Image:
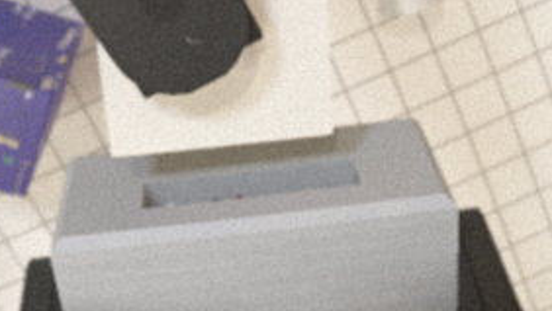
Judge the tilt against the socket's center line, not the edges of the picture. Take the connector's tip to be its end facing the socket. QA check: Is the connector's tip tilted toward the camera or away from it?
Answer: The tip is tilted 3° toward the camera.
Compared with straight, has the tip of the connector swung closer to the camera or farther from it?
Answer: closer
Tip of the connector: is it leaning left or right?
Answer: Left.
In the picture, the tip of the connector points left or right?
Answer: left
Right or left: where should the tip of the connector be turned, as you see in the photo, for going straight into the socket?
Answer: right
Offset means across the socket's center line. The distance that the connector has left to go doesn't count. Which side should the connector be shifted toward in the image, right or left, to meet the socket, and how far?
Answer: Right, 2.4 mm
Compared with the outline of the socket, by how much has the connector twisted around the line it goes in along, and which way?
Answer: Anticlockwise, 3°.
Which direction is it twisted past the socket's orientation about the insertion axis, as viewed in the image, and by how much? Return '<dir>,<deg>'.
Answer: counterclockwise,3
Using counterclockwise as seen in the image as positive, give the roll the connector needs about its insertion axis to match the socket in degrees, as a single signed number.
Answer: -3
